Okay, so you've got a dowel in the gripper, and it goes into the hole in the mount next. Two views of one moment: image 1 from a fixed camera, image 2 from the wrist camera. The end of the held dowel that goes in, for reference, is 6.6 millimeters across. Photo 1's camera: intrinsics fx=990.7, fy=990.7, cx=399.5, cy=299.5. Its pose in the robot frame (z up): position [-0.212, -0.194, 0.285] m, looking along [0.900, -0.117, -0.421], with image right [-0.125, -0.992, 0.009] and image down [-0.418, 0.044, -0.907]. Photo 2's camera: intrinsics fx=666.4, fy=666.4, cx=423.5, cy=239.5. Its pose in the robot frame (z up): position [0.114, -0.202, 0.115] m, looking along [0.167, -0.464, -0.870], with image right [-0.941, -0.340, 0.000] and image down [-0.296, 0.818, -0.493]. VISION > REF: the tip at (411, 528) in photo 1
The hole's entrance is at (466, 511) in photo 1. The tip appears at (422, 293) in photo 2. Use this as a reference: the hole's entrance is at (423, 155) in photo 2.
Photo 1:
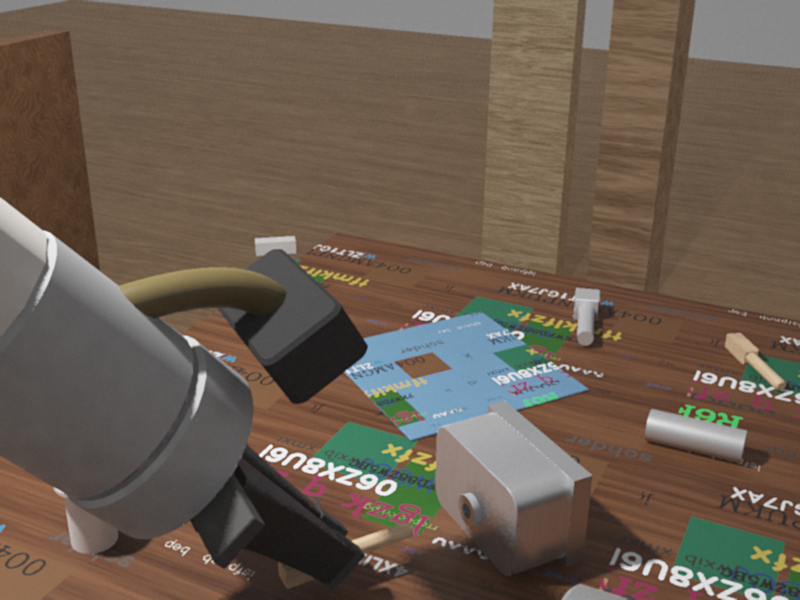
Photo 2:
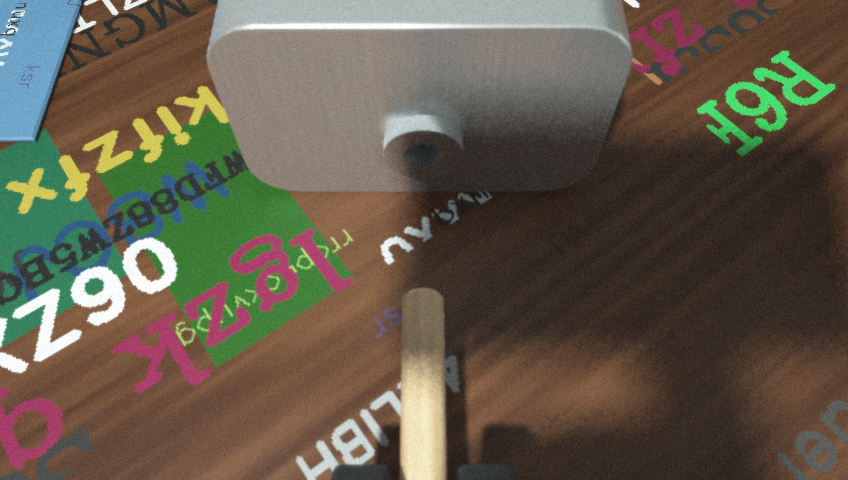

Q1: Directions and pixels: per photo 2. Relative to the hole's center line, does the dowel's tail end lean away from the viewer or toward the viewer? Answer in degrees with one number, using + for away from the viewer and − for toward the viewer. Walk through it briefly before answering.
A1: If it were straight, the dowel would be seen about 65° from end-on
It's seen about 67° from end-on
Its tail end leans 67 - 65 = 2° away from the viewer, so its tip points toward the viewer
=> 2
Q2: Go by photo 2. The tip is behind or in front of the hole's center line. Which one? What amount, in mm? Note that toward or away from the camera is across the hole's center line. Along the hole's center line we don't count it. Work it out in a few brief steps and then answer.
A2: Photo 2: tip at (422, 293), hole at (423, 155)
Photo 1: tip at (411, 528), hole at (466, 511)
Let g be the gap along the axis, d the offset away from photo 2's camera, and s the offset to the right in photo 2
s ≈ -0.1 mm
In photo 2 it looks 22.1 mm out along the axis: 0.8 g + 0.6 d = 22.1
In photo 1 it looks 0.0 mm across the axis (down is positive): 0.75 d + 0.66 s = 0.0
Solving: g = 27.6 mm, d = 0.1 mm
=> behind, 0.1 mm
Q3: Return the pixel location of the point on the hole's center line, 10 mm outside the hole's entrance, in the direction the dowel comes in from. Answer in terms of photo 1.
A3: (446, 517)
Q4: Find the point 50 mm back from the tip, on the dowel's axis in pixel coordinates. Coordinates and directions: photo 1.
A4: (303, 566)
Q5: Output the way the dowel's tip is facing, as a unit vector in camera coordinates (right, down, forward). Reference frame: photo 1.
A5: [0.89, -0.22, 0.41]
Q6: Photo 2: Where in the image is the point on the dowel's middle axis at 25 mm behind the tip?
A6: (423, 454)
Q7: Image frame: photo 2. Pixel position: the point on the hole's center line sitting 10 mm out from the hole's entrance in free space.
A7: (423, 202)
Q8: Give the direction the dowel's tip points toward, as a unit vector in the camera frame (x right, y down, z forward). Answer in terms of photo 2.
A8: [0.00, -0.89, 0.46]
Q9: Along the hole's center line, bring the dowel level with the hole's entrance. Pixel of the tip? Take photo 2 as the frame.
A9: (422, 156)
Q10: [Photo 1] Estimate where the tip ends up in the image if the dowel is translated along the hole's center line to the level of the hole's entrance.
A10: (466, 511)
